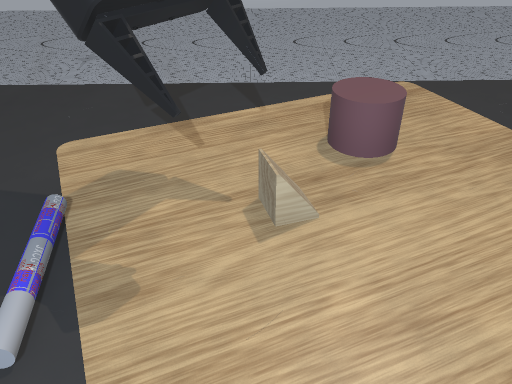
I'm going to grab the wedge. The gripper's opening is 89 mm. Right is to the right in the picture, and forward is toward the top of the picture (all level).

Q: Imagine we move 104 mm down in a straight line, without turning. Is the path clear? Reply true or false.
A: false
